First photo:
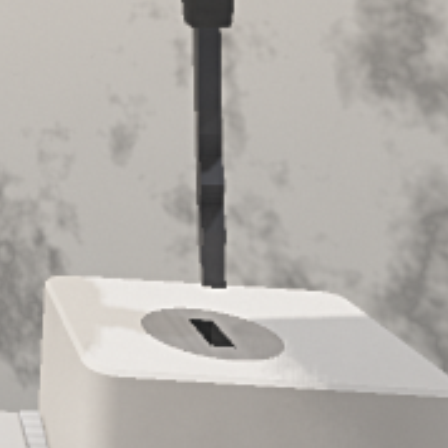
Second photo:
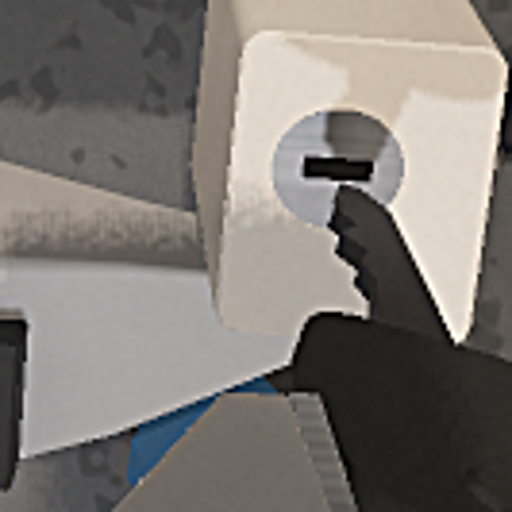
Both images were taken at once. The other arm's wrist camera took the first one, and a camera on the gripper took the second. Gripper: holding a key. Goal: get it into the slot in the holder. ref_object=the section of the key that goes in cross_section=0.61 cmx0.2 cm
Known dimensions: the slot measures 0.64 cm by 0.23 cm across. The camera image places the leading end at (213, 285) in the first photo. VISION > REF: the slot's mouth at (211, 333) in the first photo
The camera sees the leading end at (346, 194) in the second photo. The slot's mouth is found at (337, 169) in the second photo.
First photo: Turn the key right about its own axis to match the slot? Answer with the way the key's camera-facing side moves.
Yes
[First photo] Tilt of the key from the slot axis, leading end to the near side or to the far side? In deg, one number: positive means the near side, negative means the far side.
0
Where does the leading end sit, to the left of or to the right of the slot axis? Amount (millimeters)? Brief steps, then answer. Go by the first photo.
Leading end at (213, 285), slot at (211, 333)
Gap along the axis ≈ 4.2 mm
Pushed straight in, it lands at (211, 333)
Its miss has a component of 0.0 px left
Scale that way ≈ 12.03 px/mm
Offset = 0.0 / 12.03 = 0.0 mm
Final answer: 0.0 mm
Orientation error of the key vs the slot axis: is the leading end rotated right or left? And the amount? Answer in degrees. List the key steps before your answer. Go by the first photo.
Leading end at (213, 285)
20 mm back along its center line: (206, 57)
If it were straight, that would be at (222, 58)
The difference has a component of 15.9 px left
At about 11.73 px/mm, that's 15.9 / 11.73 = 1.4 mm
Its tail end leans asin(1.4 / 20) = 4° that way, so its leading end points right
Final answer: Right, 4 degrees
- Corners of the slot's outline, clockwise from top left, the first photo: (187, 319), (212, 320), (236, 348), (210, 346)
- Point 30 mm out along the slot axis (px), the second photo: (414, 396)
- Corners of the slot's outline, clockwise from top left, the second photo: (303, 155), (373, 160), (370, 182), (301, 177)
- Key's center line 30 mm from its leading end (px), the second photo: (444, 415)
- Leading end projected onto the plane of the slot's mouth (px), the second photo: (337, 169)
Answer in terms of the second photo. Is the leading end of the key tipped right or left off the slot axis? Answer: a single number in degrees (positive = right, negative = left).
-3
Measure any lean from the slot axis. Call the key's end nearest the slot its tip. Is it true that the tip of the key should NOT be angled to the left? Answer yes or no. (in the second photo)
yes
